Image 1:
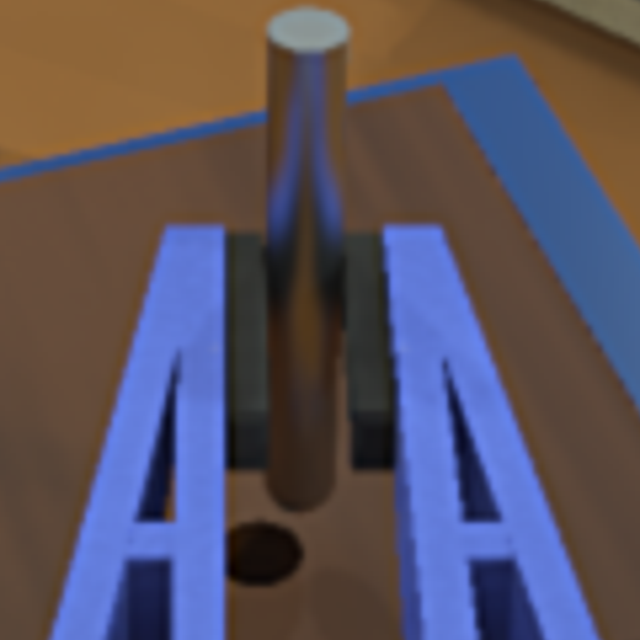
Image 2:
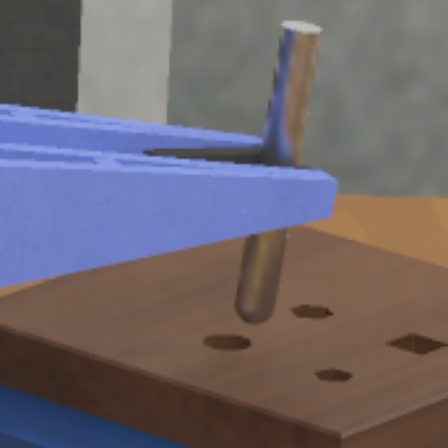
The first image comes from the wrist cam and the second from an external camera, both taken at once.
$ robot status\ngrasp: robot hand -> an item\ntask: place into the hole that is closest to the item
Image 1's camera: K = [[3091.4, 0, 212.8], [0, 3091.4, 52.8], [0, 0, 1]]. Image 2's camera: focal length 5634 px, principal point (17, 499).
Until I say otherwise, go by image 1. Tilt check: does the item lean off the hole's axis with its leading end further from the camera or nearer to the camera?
Nearer

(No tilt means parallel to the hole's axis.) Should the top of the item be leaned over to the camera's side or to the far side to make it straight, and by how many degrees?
To the camera's side, 6 degrees.

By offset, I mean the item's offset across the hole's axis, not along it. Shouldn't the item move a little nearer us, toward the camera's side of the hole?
Yes

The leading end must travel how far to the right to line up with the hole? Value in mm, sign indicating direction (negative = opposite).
-2
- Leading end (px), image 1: (299, 504)
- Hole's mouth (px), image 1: (259, 553)
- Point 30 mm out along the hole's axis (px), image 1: (247, 166)
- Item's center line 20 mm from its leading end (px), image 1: (304, 226)
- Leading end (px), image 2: (251, 323)
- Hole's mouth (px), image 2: (227, 342)
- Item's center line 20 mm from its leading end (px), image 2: (282, 144)
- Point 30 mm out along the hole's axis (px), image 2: (242, 73)
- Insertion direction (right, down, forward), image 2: [-0.04, 0.93, 0.36]
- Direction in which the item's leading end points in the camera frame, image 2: [-0.15, 0.94, 0.32]
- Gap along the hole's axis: 3 mm
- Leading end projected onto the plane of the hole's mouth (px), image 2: (250, 347)
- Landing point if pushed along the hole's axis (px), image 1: (299, 535)

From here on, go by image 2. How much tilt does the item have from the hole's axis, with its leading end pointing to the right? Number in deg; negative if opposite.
-6

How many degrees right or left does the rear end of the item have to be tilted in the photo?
6° left.
